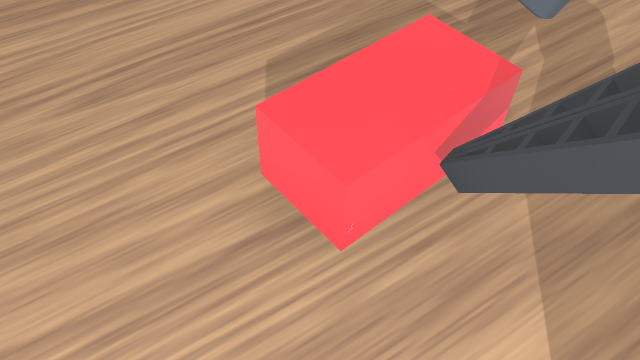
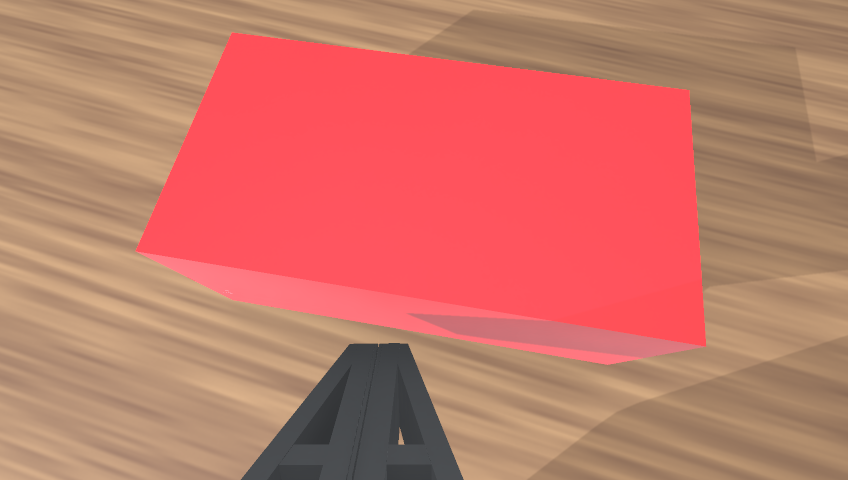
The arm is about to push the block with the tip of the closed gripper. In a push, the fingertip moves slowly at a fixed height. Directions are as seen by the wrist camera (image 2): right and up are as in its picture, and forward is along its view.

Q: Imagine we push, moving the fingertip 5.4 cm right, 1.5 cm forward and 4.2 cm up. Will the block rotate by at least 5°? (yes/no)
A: yes
